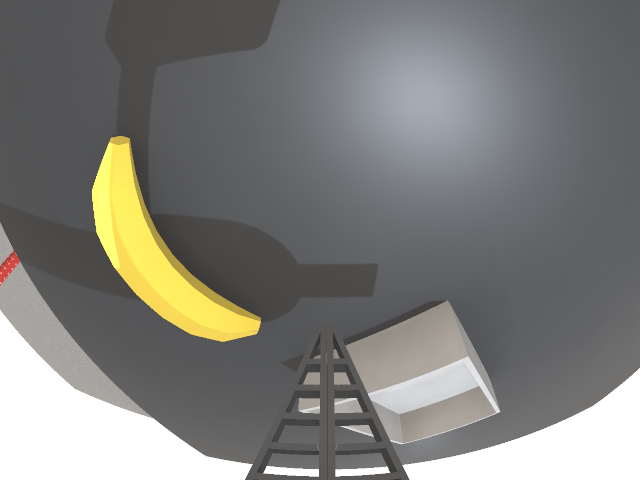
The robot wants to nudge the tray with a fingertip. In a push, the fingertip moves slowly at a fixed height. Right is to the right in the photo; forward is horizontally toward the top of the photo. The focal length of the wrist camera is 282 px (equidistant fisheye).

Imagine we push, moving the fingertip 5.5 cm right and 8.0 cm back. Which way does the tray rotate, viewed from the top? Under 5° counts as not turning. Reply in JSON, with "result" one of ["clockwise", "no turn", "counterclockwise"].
{"result": "no turn"}
